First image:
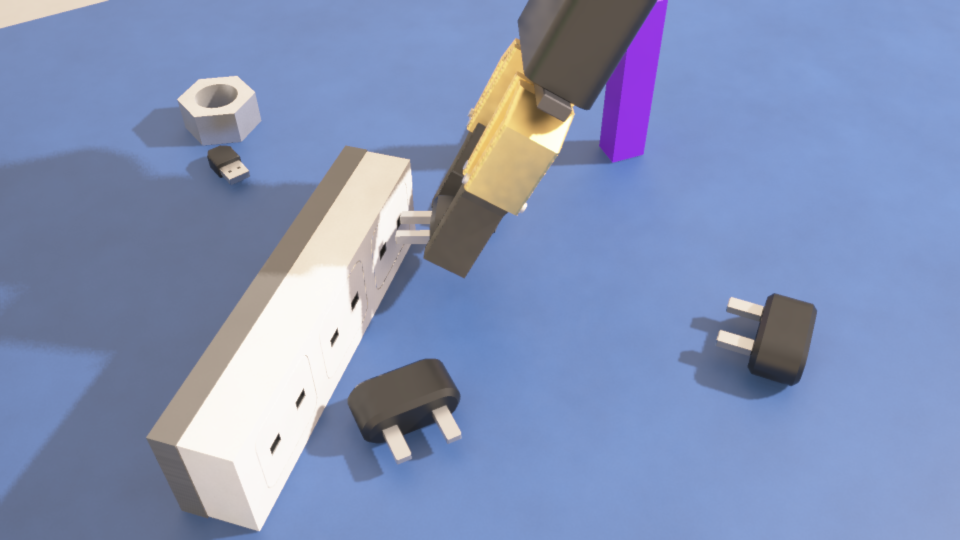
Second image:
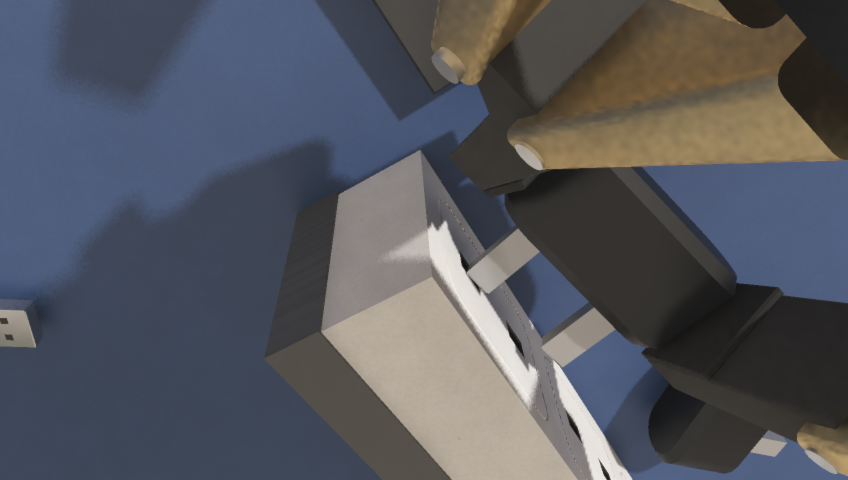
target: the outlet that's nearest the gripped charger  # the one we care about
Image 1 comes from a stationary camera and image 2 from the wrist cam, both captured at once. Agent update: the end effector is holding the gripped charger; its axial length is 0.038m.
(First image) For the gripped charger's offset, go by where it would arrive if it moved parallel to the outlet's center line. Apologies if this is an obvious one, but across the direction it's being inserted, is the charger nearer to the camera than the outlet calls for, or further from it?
nearer
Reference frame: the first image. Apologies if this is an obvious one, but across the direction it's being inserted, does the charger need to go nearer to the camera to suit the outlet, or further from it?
further
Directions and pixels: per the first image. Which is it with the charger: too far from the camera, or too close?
Too close to the camera, 4.4 mm.
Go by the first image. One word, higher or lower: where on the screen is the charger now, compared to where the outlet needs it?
higher
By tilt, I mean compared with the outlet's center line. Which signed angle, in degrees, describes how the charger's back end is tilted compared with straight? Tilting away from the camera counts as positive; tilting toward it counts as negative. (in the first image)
+11°
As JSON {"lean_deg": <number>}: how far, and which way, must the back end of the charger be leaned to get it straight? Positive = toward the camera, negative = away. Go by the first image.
{"lean_deg": 11}
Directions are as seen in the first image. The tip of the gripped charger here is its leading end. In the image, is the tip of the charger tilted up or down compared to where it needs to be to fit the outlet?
down
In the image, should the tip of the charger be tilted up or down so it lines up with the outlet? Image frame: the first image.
up
